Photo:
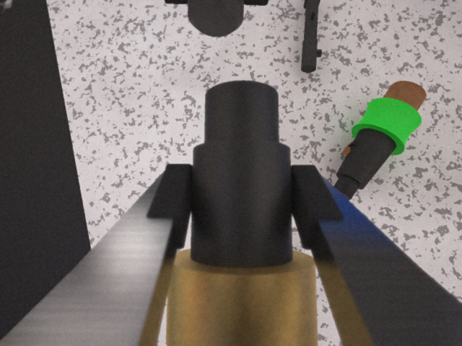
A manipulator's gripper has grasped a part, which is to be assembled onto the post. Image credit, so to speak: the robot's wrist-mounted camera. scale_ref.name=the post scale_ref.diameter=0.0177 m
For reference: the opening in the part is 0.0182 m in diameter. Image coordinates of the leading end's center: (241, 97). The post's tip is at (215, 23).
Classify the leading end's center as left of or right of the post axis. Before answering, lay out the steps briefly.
Leading end at (241, 97), post at (215, 23)
Gap along the axis ≈ 21.7 mm
Pushed straight on, it lands at (241, 35)
Its miss has a component of 26.0 px right
Scale that way ≈ 3.06 px/mm
Offset = 26.0 / 3.06 = 8.5 mm
Answer: right

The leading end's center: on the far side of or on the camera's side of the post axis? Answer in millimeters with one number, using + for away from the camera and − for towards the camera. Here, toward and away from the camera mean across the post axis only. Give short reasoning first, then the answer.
Leading end at (241, 97), post at (215, 23)
Gap along the axis ≈ 21.7 mm
Pushed straight on, it lands at (241, 35)
Its miss has a component of 12.5 px away from the camera
Scale that way ≈ 2.07 px/mm
Offset = 12.5 / 2.07 = 6.0 mm
Answer: 6.0
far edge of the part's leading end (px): (239, 110)
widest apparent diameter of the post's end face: 43 px
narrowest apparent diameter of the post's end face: 30 px
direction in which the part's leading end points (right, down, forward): [0.01, -0.99, 0.12]
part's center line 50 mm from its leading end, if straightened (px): (241, 253)
